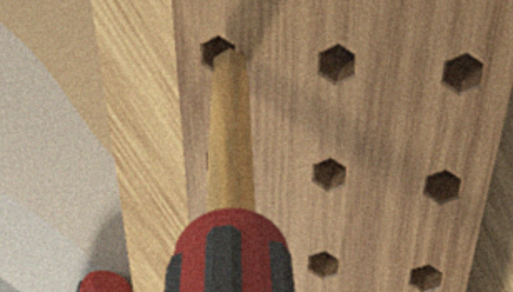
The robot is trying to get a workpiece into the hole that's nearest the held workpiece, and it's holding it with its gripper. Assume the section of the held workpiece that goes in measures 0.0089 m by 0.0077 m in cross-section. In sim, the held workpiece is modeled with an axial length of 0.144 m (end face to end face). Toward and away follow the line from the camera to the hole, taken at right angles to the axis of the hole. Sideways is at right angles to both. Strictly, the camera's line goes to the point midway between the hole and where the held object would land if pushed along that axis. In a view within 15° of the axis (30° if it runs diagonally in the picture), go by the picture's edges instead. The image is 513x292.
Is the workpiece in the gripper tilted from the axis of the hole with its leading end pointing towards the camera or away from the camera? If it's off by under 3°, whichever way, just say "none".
Away

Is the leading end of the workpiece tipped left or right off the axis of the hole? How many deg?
Left, 10°

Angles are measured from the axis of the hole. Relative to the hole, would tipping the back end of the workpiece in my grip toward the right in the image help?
No
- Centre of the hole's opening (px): (219, 55)
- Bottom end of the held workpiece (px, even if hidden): (230, 66)
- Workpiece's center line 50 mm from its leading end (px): (230, 159)
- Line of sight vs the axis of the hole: 29°
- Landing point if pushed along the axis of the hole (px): (232, 62)
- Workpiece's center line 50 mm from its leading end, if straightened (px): (167, 177)
